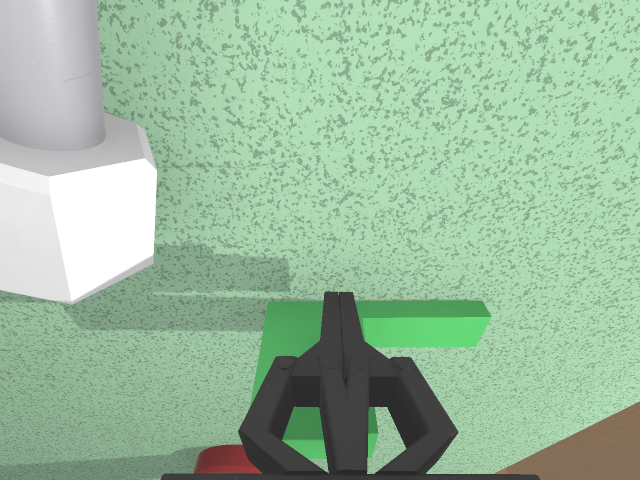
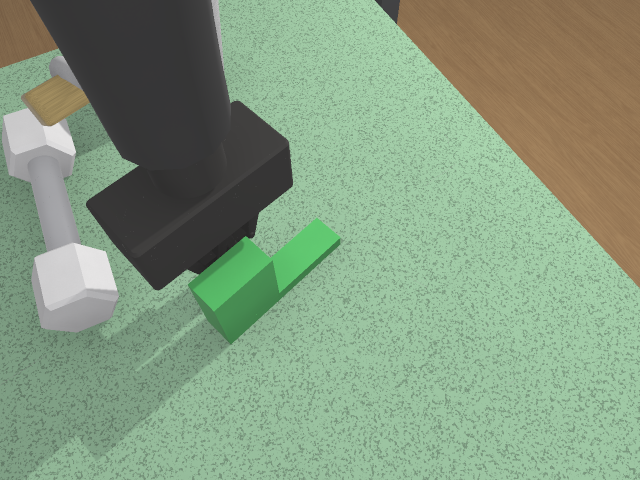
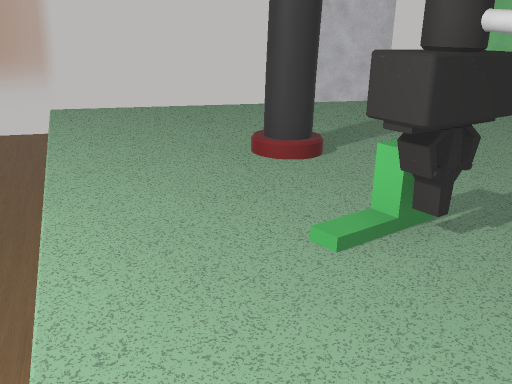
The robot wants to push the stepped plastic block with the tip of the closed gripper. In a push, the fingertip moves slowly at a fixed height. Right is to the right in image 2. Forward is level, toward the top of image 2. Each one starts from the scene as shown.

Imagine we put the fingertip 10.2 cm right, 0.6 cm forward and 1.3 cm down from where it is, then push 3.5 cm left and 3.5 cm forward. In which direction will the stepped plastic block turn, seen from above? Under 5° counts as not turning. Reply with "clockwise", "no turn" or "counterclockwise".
counterclockwise

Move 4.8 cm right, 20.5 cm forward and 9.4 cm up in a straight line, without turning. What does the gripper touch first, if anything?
Nothing

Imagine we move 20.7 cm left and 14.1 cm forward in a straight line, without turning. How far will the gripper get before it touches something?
About 16.0 cm
